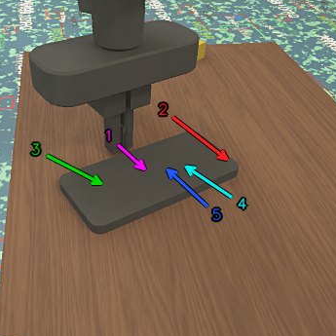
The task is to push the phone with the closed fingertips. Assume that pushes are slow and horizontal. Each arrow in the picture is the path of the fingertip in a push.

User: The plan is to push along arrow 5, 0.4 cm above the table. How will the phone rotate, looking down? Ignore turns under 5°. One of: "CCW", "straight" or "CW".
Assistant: CCW
